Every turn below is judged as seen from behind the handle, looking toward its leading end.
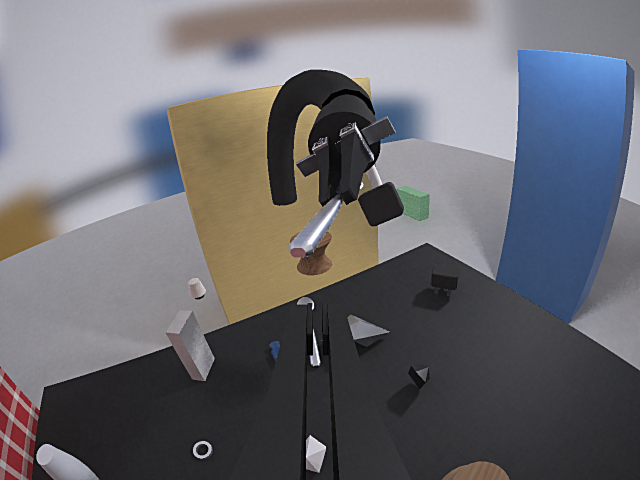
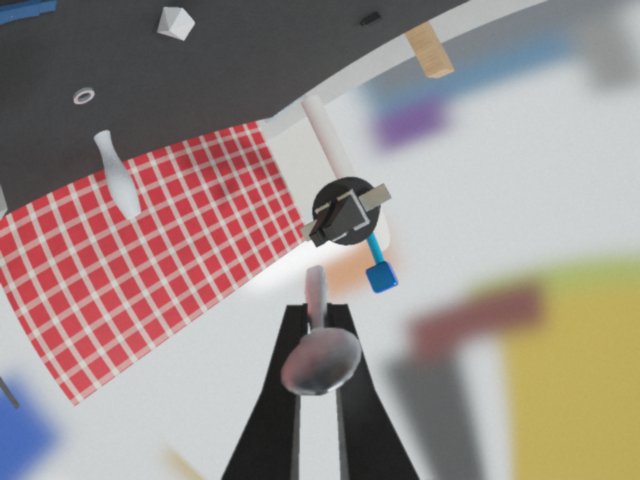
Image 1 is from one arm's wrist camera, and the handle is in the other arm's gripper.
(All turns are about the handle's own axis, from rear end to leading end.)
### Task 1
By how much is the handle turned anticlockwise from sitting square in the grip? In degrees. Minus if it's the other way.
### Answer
18
